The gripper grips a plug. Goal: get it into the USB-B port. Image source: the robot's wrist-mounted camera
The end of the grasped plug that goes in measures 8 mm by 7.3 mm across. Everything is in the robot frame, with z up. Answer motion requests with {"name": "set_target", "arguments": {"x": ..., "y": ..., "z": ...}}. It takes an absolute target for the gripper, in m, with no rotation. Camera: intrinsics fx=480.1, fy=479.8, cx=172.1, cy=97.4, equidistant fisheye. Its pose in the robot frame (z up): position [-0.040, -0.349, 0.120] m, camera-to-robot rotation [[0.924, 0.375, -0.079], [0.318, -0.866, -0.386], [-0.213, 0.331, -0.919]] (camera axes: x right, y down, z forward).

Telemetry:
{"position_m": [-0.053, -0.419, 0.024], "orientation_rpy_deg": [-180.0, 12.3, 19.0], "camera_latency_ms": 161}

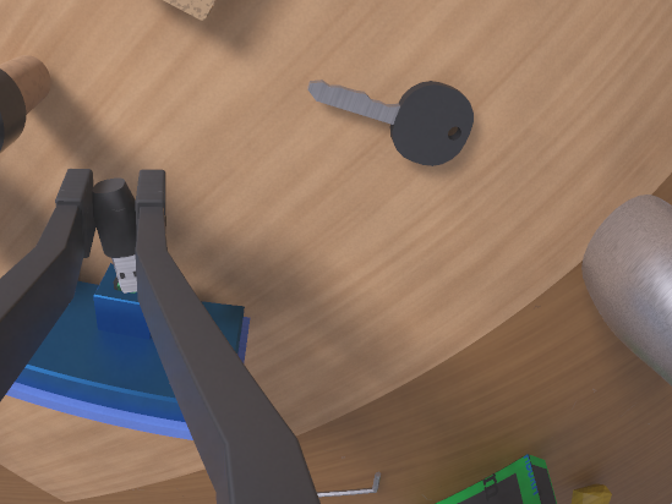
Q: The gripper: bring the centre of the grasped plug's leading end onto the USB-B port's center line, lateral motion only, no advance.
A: {"name": "set_target", "arguments": {"x": -0.058, "y": -0.421, "z": 0.014}}
